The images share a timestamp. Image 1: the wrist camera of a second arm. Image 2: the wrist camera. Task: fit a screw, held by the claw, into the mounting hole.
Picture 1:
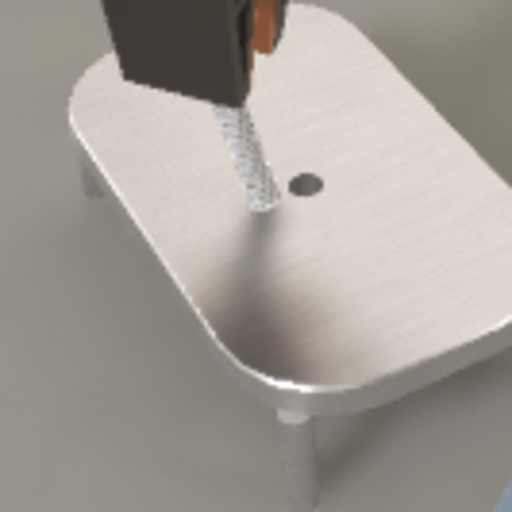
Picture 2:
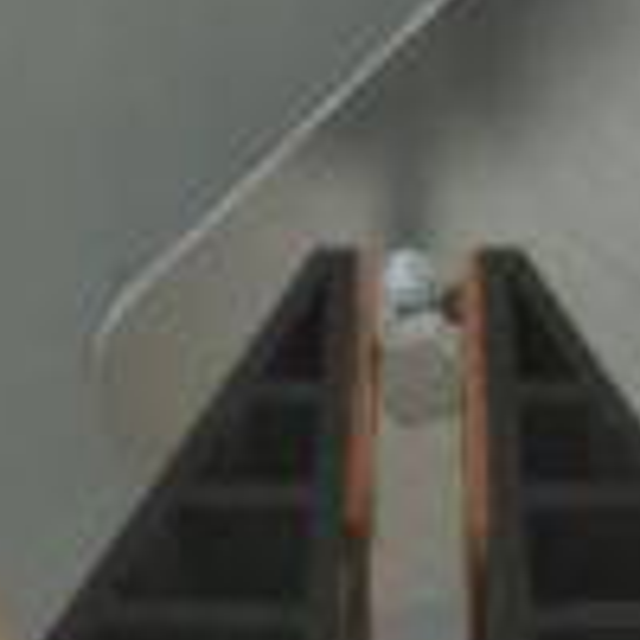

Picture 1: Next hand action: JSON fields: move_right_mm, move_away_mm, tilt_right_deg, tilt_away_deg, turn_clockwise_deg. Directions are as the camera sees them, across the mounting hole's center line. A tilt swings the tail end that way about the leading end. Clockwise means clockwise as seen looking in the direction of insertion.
{"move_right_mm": 6.2, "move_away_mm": 3.8, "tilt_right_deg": 14, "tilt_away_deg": -8, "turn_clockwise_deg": 0}
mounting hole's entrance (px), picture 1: (305, 185)
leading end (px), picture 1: (266, 201)
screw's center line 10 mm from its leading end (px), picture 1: (245, 148)
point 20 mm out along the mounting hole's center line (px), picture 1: (298, 82)
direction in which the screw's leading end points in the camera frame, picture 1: [0.26, 0.84, 0.47]
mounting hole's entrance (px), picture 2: (465, 305)
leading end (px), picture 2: (407, 272)
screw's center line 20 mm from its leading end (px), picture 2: (413, 322)
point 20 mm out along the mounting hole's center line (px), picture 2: (470, 409)
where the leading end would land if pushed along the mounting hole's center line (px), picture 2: (407, 269)
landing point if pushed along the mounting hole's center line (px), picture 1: (266, 205)
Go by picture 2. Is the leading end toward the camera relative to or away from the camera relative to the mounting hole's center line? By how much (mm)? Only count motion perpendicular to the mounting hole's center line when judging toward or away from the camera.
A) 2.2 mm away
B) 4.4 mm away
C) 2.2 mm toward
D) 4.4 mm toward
D
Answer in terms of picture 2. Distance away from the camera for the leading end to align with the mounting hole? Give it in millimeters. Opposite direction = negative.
4.4
